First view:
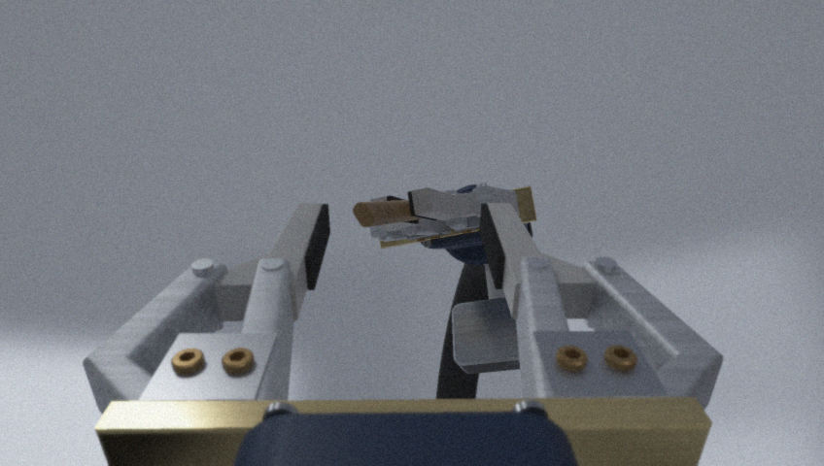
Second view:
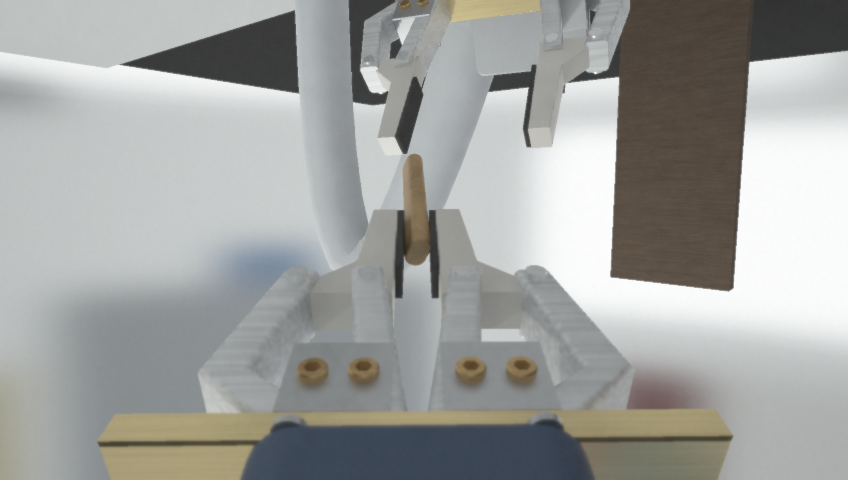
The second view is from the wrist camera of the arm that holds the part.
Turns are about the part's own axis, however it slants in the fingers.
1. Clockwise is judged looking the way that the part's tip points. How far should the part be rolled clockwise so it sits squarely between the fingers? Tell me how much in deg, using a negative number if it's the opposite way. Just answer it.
-23
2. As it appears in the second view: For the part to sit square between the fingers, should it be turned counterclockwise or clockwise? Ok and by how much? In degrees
23 degrees counterclockwise
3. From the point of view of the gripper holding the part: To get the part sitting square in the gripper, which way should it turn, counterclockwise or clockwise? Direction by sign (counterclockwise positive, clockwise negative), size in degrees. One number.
23
